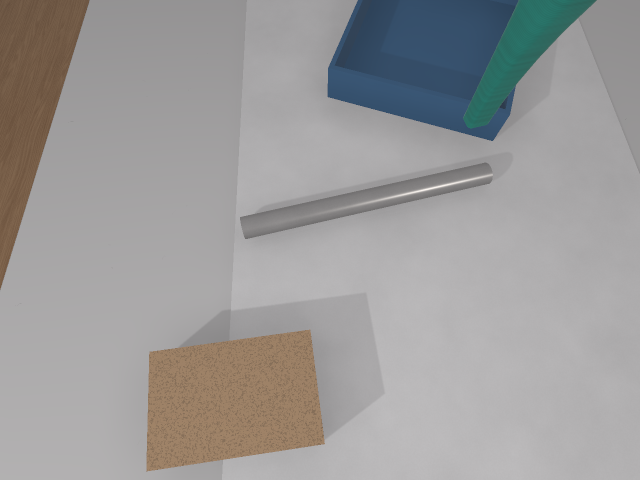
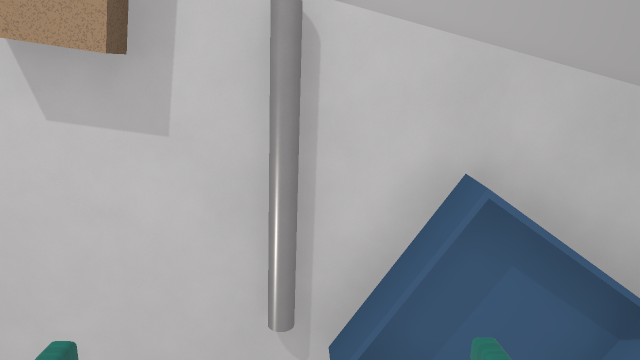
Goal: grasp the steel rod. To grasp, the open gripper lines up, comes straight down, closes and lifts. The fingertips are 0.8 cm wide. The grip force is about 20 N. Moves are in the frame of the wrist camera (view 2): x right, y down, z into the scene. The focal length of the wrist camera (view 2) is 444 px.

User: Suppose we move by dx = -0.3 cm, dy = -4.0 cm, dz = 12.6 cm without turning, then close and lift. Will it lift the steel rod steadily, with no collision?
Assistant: No.
